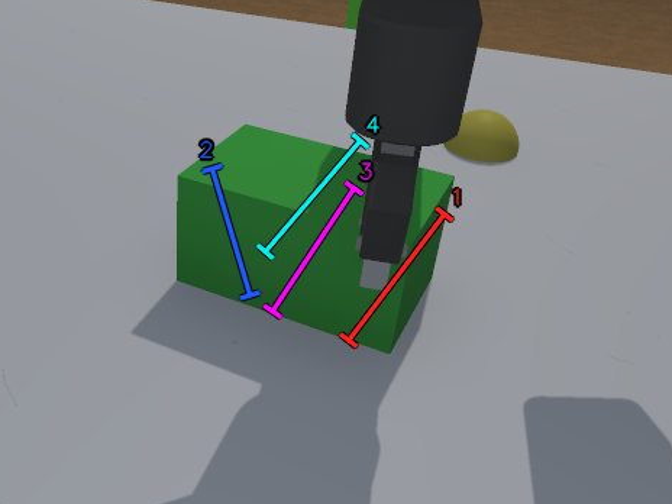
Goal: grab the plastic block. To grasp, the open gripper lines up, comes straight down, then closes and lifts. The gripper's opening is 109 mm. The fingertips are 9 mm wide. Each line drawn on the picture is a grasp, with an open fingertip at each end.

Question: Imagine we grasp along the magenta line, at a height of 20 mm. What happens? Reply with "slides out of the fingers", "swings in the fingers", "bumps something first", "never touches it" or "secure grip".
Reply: secure grip
